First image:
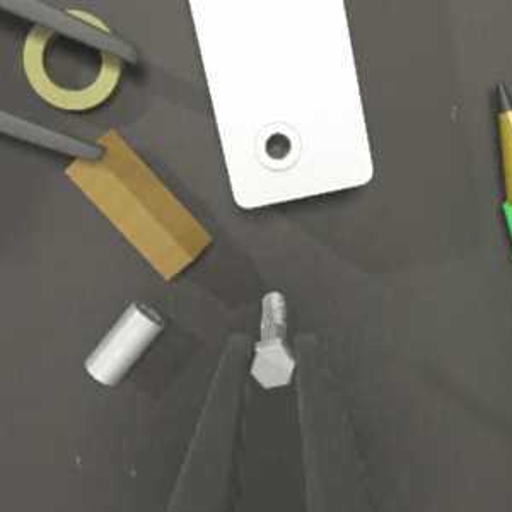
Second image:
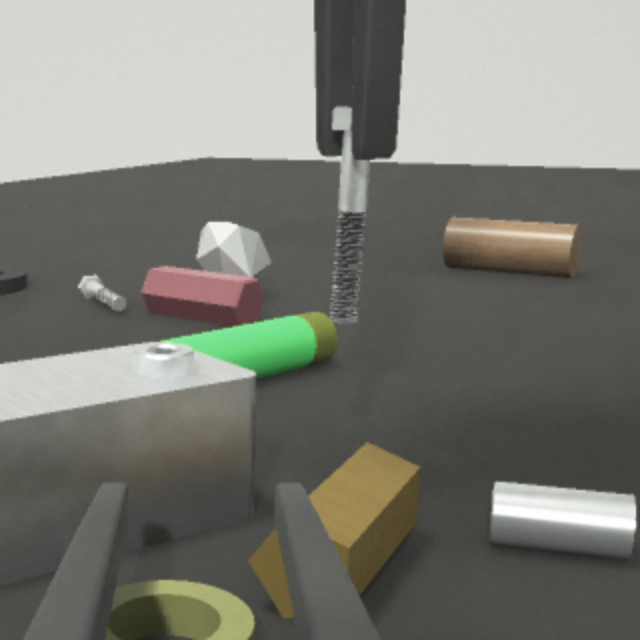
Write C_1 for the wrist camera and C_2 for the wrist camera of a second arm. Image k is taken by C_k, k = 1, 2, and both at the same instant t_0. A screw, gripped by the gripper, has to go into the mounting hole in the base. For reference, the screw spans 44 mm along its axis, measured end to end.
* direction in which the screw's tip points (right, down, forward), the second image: [-0.04, 0.96, 0.27]
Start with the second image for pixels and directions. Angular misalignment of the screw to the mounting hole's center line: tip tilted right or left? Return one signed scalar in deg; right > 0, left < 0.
-2
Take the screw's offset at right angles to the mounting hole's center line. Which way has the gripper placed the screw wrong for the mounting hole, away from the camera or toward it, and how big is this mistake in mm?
Away from the camera, 17 mm.
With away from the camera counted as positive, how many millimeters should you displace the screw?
-17 mm
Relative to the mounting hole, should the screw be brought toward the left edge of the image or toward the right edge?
It should be brought toward the left edge.
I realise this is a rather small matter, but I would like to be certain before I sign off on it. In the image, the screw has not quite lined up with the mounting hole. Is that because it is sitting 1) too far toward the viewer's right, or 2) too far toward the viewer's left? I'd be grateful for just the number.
1
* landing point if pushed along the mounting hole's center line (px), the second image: [342, 334]
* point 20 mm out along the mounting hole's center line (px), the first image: [278, 154]
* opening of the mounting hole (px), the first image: [278, 146]
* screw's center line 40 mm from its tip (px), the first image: [272, 361]
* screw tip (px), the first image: [274, 302]
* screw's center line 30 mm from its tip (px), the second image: [354, 177]
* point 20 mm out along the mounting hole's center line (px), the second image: [162, 249]
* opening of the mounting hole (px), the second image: [163, 349]
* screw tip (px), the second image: [343, 321]
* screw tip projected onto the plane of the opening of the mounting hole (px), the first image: [274, 299]
